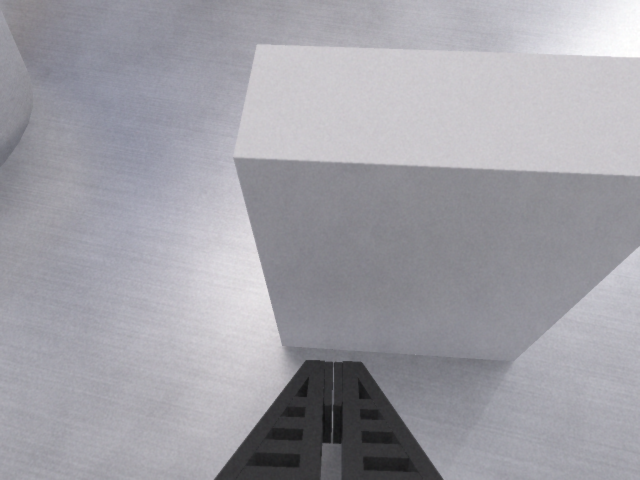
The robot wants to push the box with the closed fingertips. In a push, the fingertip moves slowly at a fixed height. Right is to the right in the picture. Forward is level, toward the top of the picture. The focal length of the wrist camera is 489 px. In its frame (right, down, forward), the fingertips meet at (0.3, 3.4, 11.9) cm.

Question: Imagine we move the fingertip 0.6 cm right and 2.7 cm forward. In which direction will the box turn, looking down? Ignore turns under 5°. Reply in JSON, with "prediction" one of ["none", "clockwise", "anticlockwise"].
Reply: {"prediction": "clockwise"}
